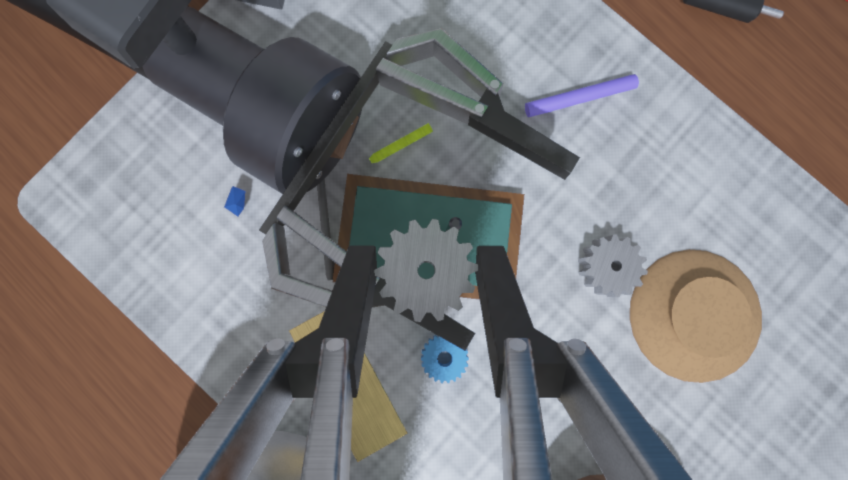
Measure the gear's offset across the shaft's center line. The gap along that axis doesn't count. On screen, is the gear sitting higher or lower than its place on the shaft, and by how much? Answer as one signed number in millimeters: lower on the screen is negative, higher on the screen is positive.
-23 mm
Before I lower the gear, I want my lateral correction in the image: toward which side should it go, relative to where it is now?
The right.
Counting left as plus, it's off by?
14 mm
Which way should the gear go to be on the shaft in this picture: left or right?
right
